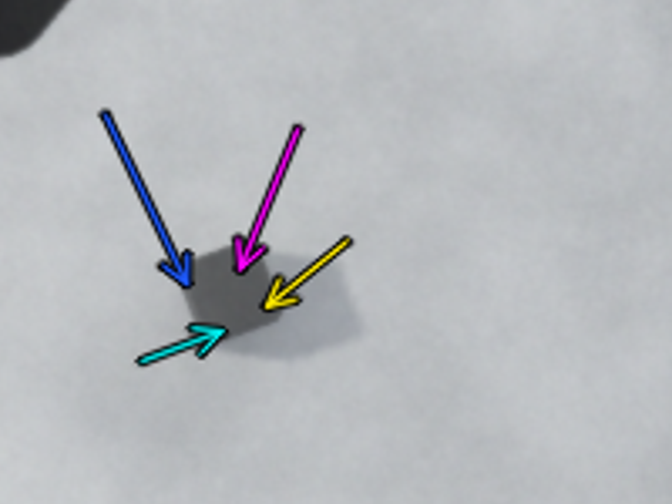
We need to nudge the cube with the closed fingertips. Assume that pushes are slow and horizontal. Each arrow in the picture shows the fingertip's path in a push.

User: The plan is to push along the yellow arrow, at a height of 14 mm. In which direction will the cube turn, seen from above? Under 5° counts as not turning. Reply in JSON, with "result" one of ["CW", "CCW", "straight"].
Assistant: {"result": "CW"}
